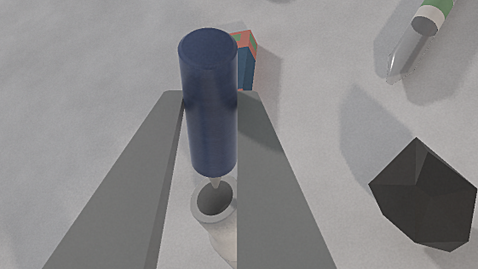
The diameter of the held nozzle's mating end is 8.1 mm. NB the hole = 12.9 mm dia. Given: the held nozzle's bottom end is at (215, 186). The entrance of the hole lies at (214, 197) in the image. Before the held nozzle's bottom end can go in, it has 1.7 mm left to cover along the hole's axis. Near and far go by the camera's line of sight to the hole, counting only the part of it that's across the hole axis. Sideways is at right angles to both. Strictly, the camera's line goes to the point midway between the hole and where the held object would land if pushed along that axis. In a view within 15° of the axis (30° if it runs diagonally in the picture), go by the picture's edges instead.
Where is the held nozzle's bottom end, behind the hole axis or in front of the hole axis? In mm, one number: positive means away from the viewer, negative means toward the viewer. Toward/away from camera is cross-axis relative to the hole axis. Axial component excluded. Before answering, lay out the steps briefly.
Tip at (215, 186), hole at (214, 197)
Gap along the axis ≈ 1.7 mm
Pushed straight in, it lands at (217, 188)
Its miss has a component of 4.7 px away from the viewer
Scale that way ≈ 2.42 px/mm
Offset = 4.7 / 2.42 = 1.9 mm
So: 1.9

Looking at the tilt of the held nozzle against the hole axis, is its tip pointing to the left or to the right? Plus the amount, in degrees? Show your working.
Tip at (215, 186)
50 mm back along its center line: (209, 86)
If it were straight, that would be at (141, 95)
The difference has a component of 57.1 px to the right
At about 3.88 px/mm, that's 57.1 / 3.88 = 14.7 mm
Its top leans asin(14.7 / 50) = 17° that way, so its tip points to the left
So: left, 17°

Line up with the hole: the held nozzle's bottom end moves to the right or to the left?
left
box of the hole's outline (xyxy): [196, 180, 232, 215]
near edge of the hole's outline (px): (224, 210)
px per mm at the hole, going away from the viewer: 2.4
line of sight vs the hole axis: 37°
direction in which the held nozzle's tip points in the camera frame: [-0.02, 0.65, 0.76]
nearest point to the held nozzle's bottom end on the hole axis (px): (212, 195)
